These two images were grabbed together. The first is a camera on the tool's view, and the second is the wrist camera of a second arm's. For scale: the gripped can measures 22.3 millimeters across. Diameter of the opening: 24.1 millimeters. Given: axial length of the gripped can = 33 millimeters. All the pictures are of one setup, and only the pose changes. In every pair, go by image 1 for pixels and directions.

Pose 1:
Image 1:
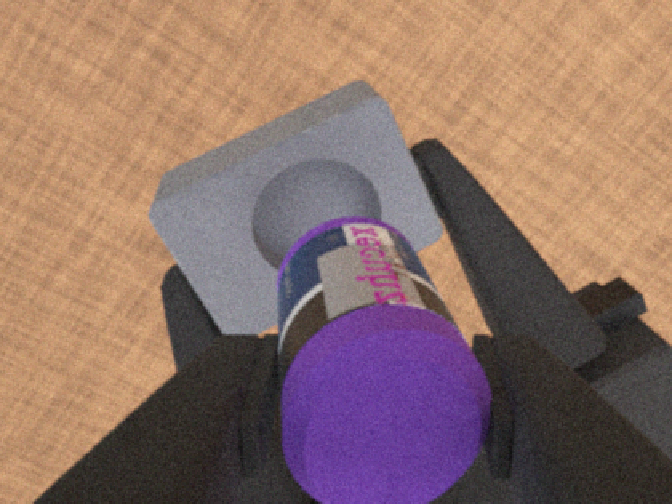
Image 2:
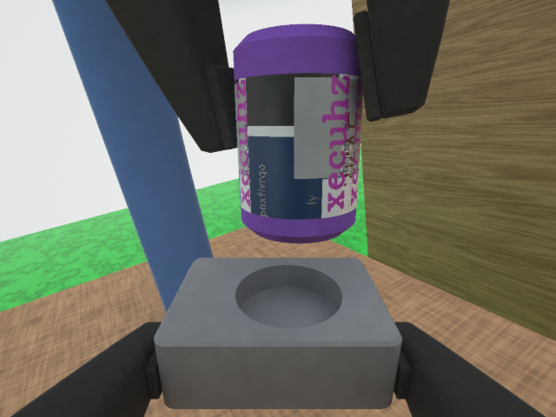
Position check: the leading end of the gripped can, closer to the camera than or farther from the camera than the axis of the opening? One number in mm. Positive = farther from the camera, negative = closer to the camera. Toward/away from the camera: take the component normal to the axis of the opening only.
+2.5
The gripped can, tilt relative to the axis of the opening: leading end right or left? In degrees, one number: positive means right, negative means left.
+1.3

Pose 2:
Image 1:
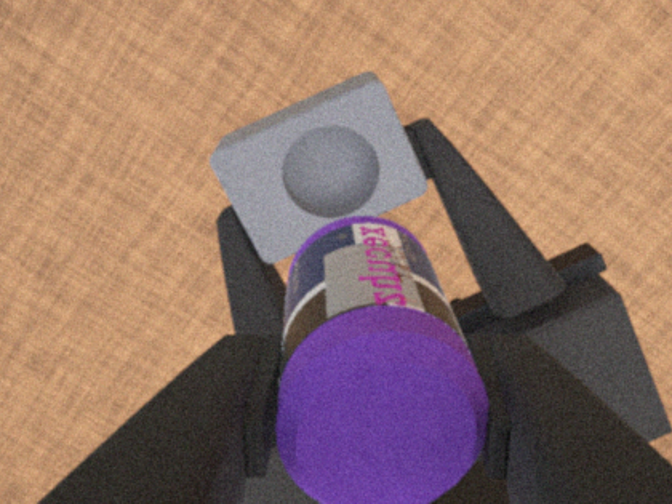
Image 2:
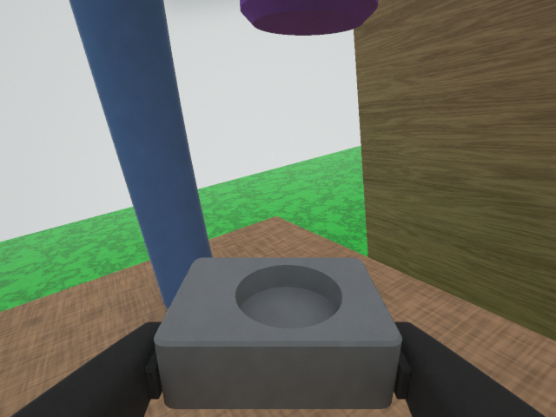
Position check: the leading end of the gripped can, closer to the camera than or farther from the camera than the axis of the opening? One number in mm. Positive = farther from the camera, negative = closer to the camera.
-0.1
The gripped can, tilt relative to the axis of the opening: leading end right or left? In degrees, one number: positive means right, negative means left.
0.0
